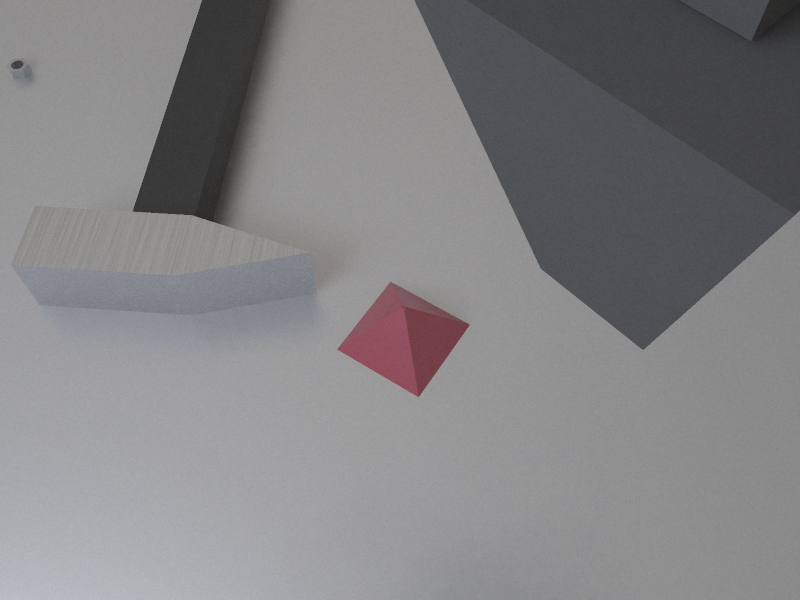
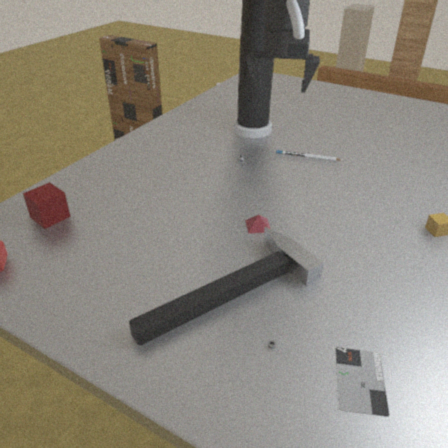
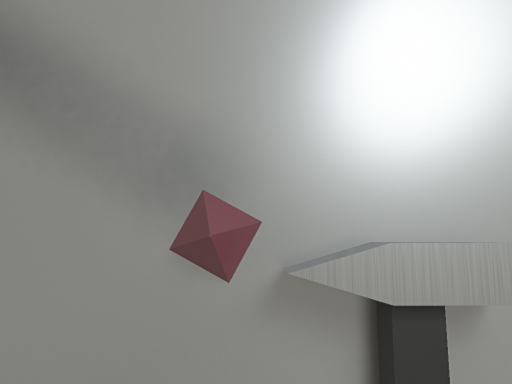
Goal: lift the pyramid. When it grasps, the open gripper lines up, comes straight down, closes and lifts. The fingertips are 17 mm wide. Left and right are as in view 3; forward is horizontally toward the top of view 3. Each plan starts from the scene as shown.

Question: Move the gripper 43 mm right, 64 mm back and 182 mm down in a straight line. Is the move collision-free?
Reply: Yes.

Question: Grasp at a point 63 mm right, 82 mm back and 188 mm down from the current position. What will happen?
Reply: It slips out of the fingers as they lift.

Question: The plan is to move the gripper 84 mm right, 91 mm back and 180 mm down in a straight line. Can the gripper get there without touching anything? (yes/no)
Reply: yes
